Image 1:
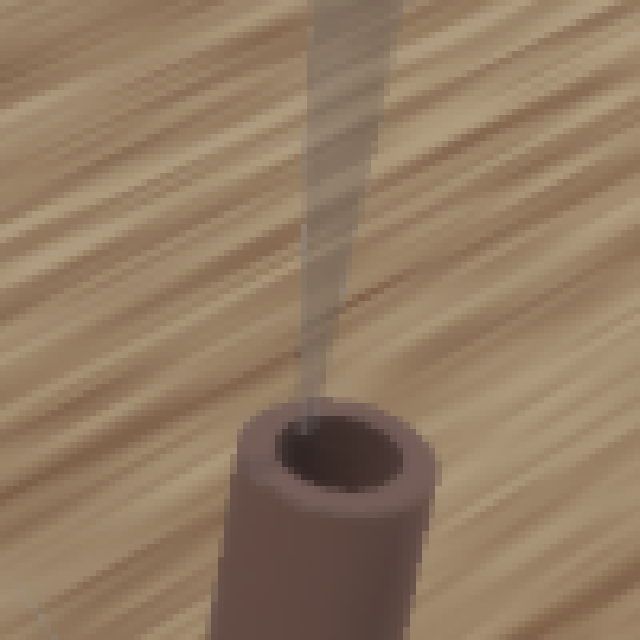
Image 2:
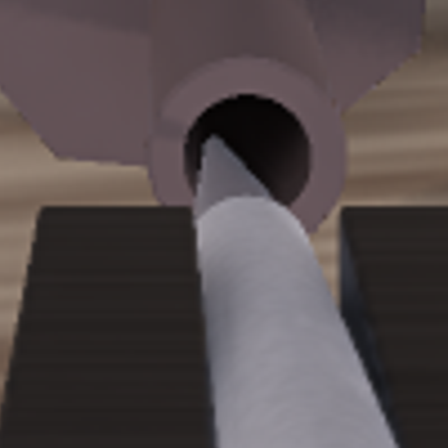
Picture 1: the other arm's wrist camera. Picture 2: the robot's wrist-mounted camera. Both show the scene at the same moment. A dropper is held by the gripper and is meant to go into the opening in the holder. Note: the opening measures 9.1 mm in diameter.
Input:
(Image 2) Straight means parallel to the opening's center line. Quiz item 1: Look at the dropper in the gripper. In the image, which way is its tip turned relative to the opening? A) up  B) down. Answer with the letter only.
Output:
B
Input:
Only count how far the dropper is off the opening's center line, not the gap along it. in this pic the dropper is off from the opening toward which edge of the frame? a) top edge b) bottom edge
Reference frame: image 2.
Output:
a
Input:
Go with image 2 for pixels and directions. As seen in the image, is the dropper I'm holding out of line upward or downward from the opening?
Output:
upward
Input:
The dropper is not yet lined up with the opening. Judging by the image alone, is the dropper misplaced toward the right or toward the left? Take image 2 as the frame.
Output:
Toward the left
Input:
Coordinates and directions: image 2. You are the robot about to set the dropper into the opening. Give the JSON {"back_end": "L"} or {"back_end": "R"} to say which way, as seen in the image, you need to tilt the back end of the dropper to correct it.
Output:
{"back_end": "L"}
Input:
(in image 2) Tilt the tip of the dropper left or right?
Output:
Right
